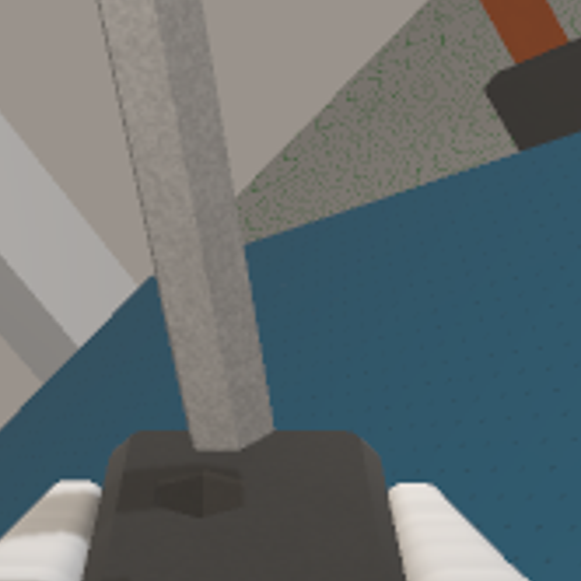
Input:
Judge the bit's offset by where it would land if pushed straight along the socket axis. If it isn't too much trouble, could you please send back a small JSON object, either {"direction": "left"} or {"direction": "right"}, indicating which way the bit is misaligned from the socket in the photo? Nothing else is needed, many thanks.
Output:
{"direction": "right"}

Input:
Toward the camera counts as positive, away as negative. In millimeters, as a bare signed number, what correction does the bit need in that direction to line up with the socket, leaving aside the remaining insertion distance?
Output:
2.6

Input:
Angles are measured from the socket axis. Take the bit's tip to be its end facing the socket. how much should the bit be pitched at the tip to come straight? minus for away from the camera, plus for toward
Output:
+2.8°

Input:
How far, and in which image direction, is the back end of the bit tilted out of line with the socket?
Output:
9.9° to the left

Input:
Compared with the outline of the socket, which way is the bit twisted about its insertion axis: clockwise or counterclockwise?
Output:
It's twisted counterclockwise.
